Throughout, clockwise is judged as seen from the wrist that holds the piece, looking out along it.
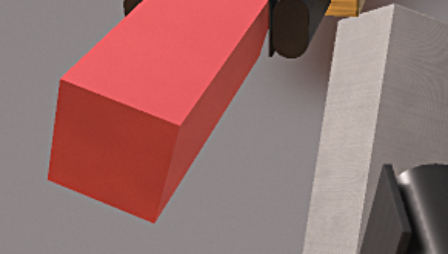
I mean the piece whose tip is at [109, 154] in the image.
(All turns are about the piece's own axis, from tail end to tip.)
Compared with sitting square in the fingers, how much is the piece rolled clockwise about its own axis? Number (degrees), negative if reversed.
-17.6
